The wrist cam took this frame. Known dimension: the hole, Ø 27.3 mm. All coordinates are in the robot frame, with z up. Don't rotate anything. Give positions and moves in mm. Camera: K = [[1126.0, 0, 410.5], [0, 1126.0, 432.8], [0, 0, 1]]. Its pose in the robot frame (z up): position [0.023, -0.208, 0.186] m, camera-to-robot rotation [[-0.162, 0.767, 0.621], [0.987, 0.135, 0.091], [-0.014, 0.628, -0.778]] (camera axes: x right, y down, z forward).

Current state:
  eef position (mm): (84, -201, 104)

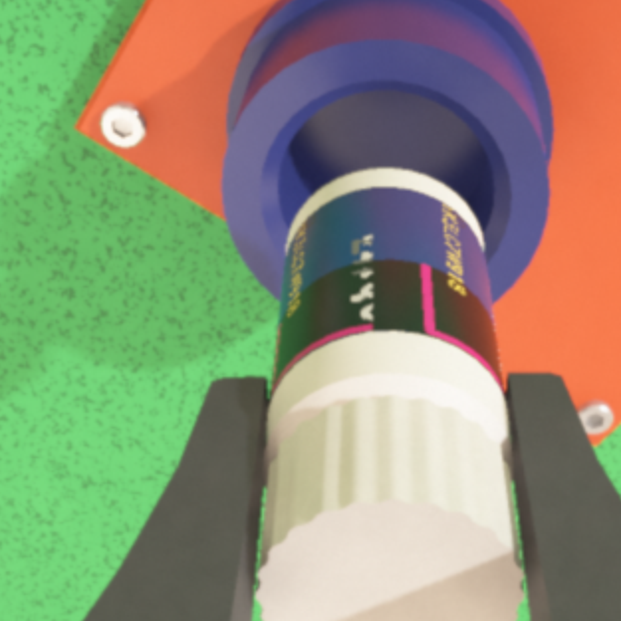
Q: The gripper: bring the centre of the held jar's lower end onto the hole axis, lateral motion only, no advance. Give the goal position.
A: (87, -201, 104)
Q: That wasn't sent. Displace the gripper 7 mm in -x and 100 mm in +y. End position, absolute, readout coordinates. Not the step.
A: (77, -101, 104)
